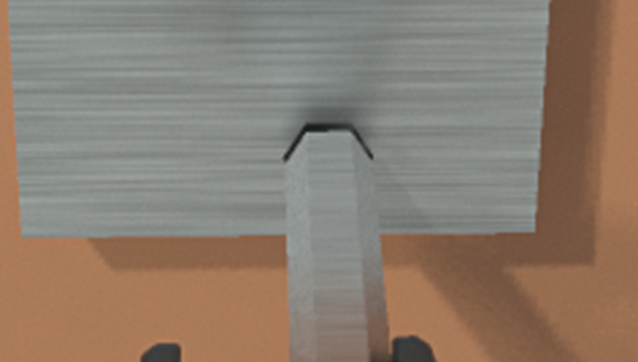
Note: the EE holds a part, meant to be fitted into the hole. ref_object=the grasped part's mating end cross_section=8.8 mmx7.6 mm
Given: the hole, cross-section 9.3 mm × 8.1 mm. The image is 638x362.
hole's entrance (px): (328, 157)
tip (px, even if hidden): (328, 161)
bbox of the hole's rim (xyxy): [285, 123, 371, 190]
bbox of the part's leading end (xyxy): [293, 133, 364, 189]
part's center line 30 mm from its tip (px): (340, 351)
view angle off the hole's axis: 33 deg
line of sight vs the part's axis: 33 deg
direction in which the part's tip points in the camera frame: [-0.04, -0.40, 0.92]
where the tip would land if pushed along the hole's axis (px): (328, 150)
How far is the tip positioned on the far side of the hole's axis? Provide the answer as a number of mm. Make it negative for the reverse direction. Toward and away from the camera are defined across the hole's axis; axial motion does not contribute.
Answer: -0.8
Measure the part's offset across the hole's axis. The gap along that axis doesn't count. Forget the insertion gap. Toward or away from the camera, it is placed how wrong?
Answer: Too much toward the camera
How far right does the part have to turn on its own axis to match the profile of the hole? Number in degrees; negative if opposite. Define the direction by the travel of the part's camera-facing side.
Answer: 1
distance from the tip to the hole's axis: 0.8 mm
